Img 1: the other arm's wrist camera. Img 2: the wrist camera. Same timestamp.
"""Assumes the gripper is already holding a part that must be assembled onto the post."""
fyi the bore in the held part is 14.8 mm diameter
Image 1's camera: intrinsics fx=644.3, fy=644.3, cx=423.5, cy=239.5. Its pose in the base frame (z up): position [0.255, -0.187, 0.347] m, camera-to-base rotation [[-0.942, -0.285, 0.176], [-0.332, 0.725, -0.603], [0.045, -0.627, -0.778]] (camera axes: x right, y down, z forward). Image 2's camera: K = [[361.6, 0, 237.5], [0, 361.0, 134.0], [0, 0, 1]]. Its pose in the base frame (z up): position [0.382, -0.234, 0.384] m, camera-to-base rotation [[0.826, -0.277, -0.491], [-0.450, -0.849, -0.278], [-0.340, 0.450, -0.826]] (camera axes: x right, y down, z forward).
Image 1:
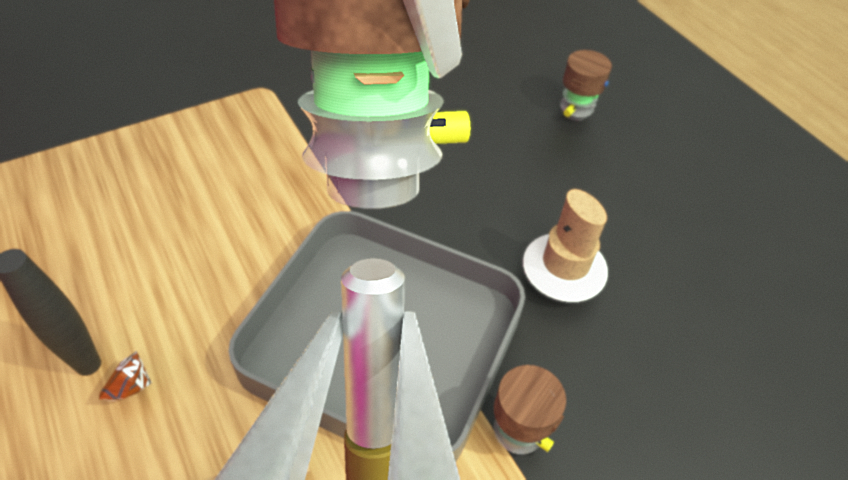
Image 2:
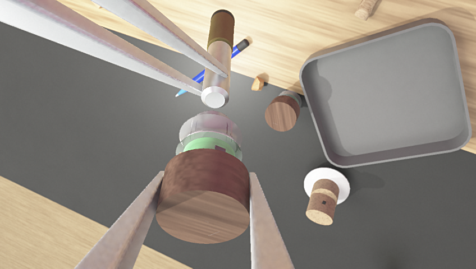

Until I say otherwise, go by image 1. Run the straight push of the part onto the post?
Yes. It's lined up and straight, so slide it straight on.
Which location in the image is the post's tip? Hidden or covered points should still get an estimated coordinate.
[372, 269]
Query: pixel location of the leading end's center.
[373, 190]
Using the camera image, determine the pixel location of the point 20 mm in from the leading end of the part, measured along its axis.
[371, 94]
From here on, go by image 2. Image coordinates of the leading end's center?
[212, 126]
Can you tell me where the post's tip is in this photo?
[214, 100]
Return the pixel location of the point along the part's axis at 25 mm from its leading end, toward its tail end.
[208, 166]
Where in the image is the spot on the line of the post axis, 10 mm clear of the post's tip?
[213, 113]
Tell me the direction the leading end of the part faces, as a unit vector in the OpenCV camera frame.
[0.01, -0.68, 0.73]
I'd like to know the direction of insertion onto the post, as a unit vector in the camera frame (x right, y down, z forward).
[0.02, -0.69, 0.72]
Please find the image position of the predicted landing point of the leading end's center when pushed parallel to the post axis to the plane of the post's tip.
[214, 100]
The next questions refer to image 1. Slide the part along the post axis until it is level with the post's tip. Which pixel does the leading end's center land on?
[374, 269]
